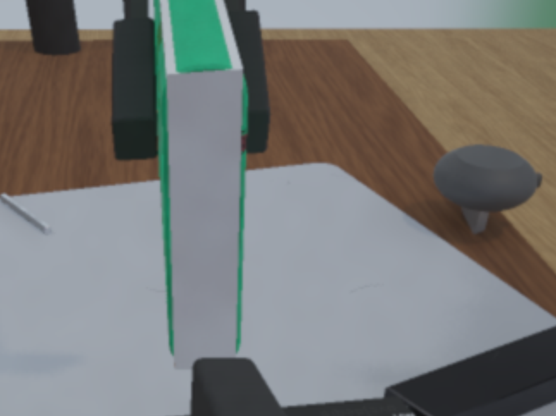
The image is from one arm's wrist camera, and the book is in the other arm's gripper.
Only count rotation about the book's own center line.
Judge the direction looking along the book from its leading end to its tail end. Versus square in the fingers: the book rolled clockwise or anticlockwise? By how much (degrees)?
0.0°
